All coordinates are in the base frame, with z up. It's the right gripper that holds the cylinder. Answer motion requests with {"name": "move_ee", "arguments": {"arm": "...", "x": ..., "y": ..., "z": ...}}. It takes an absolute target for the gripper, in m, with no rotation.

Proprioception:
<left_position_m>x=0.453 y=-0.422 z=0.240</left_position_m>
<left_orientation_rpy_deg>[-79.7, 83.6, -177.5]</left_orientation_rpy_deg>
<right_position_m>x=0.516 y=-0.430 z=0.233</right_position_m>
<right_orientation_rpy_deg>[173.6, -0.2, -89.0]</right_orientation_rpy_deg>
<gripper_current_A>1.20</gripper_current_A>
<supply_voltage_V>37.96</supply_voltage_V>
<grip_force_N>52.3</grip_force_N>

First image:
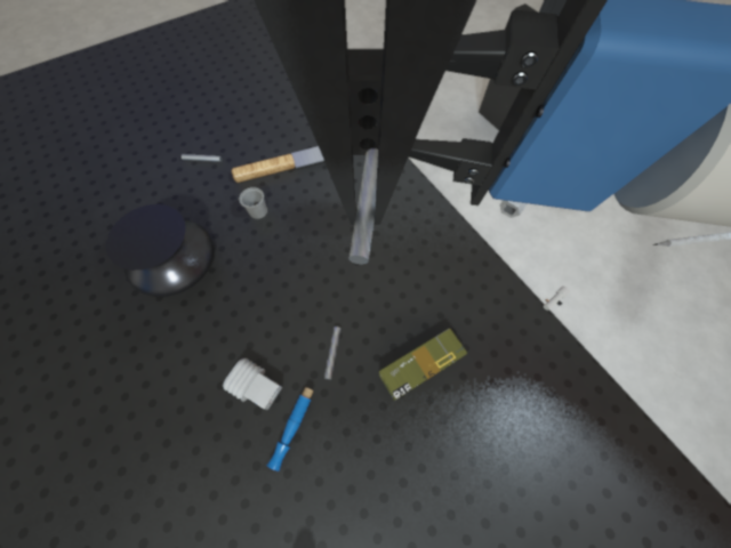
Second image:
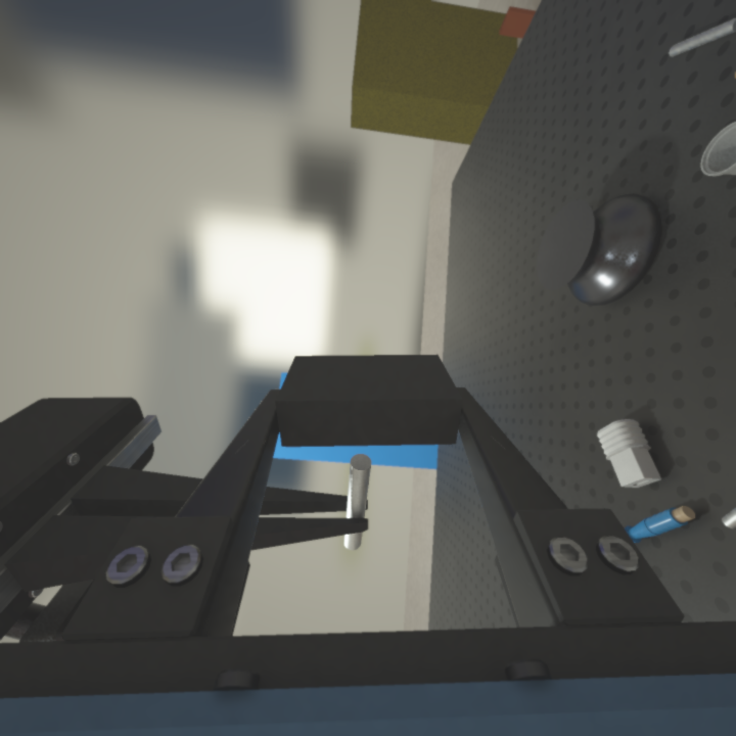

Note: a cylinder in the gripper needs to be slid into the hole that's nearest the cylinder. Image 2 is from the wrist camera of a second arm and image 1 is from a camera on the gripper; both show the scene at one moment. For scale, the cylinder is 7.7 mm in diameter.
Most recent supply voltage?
37.96 V
